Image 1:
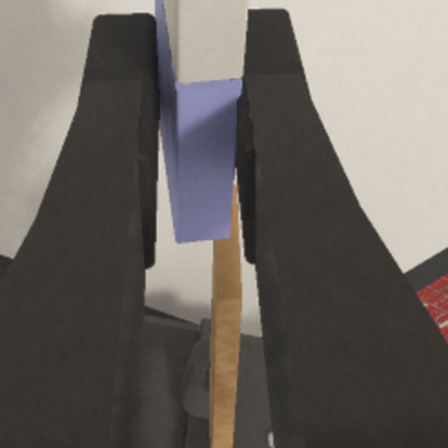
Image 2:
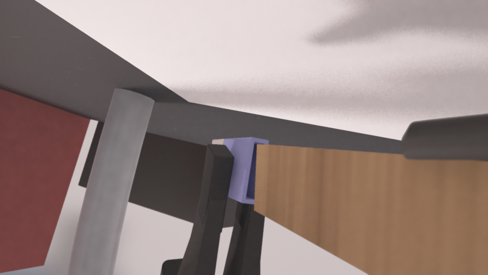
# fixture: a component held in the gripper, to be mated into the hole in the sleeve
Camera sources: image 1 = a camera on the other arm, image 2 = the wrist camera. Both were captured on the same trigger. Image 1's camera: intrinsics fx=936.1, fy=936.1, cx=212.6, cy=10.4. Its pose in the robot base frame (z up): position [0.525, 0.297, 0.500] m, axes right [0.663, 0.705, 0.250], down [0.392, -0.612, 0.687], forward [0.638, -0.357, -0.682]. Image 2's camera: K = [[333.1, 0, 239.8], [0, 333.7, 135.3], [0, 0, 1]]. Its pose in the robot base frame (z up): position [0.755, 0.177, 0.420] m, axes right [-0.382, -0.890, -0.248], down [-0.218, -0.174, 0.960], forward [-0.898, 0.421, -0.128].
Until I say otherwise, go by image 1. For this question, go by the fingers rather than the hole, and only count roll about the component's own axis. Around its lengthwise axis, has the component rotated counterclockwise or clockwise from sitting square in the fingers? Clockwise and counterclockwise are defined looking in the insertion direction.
Clockwise
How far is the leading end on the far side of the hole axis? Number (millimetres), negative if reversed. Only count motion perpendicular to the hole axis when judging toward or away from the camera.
0
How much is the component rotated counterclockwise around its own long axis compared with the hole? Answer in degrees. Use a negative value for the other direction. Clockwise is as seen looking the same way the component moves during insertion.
8
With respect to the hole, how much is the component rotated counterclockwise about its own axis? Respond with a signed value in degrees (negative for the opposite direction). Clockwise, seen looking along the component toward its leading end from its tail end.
8
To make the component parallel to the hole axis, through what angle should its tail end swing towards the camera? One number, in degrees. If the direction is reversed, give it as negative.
-2
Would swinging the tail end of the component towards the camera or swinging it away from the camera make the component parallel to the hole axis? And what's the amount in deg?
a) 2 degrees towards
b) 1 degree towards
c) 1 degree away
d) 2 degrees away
d
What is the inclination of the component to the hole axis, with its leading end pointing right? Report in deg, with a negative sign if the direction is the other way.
-1
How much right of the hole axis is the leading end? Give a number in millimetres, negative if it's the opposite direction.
7
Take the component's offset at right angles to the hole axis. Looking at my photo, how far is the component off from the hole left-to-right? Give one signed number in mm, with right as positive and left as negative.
+7 mm
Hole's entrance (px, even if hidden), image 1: (191, 166)
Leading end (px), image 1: (227, 238)
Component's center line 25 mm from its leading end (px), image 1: (224, 313)
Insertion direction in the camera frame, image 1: [0.03, -0.71, -0.70]
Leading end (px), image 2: (260, 177)
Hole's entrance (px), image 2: (255, 171)
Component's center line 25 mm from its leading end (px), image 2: (296, 188)
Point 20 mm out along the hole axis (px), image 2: (277, 174)
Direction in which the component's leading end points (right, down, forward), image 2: [-0.34, -0.01, 0.94]
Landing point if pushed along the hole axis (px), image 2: (240, 172)
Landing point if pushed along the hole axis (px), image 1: (233, 170)
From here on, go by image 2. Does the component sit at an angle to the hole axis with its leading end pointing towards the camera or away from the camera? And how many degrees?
1 degree away
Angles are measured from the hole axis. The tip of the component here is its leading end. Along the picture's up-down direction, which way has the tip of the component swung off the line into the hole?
Upward
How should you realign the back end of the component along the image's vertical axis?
Tilt it up
